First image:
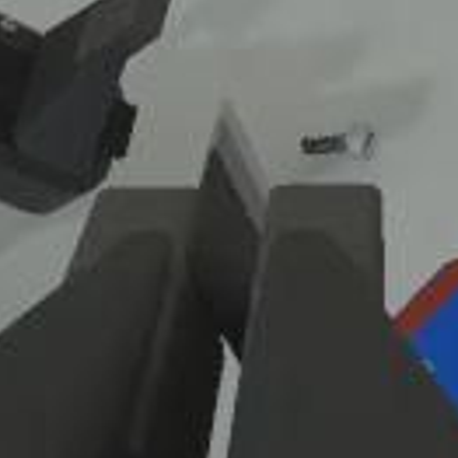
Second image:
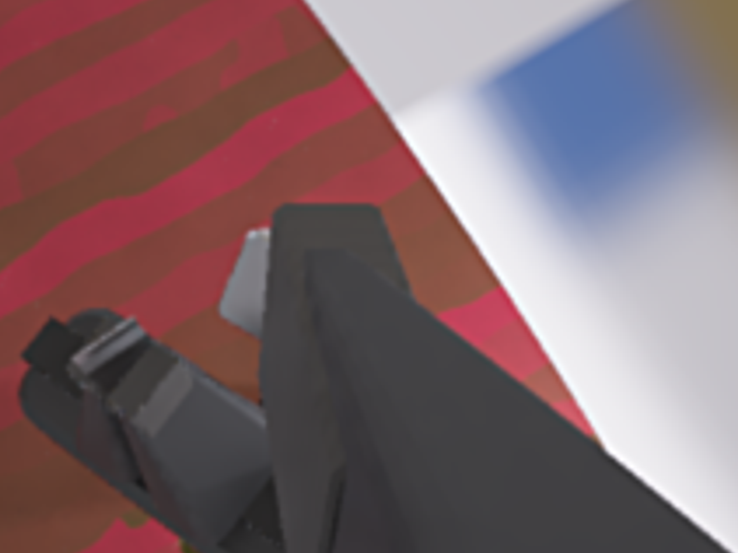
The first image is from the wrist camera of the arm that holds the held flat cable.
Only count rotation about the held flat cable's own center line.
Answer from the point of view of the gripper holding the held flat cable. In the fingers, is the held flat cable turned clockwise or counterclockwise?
counterclockwise
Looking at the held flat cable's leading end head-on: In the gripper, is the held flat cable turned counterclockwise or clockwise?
clockwise
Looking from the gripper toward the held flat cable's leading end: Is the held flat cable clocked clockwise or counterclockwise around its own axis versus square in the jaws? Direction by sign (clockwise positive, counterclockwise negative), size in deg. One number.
-20
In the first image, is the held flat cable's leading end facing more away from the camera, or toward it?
away
